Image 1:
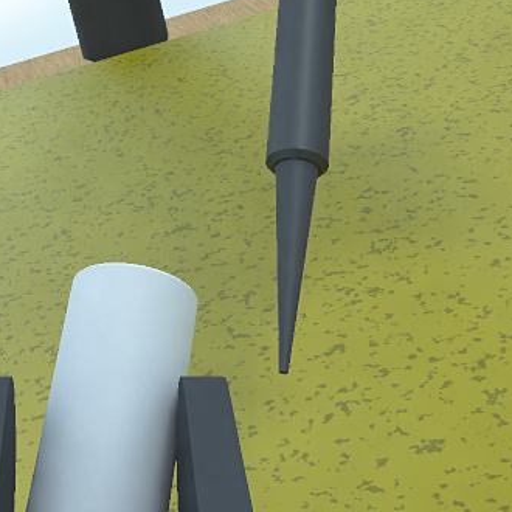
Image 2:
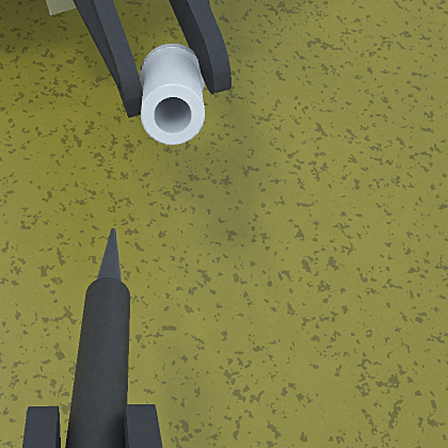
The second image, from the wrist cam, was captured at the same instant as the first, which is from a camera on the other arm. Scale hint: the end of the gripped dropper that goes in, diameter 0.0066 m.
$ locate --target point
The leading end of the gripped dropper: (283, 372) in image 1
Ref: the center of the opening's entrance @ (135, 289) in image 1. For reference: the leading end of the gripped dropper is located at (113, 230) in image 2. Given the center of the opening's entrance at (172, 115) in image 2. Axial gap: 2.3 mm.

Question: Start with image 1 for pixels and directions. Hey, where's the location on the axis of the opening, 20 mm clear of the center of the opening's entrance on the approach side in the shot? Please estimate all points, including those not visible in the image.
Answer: (159, 150)

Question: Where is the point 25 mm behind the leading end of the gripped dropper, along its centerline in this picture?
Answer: (293, 214)

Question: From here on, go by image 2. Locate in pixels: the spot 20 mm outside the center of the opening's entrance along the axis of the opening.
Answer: (173, 142)

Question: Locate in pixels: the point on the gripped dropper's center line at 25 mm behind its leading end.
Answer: (109, 277)

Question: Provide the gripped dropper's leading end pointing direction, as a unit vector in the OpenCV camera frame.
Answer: [0.05, -0.39, 0.92]

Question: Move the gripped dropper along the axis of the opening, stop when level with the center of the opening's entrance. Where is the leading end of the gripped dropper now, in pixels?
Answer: (113, 226)

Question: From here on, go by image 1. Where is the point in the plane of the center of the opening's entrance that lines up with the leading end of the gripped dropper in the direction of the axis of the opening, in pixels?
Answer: (282, 388)

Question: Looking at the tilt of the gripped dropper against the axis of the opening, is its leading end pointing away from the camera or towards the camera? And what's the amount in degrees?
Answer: 0 degrees

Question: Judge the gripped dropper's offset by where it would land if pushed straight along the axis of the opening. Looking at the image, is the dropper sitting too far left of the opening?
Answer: No

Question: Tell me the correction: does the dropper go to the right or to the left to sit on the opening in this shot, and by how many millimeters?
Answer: To the left, 20 millimeters

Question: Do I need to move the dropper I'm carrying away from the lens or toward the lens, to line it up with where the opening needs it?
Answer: I need to move it toward the lens.

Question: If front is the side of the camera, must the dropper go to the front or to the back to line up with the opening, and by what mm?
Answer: To the front, 26 mm.

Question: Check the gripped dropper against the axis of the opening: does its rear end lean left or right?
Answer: Left

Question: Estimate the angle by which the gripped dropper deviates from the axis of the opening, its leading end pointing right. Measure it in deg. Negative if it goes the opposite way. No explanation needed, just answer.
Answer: +2
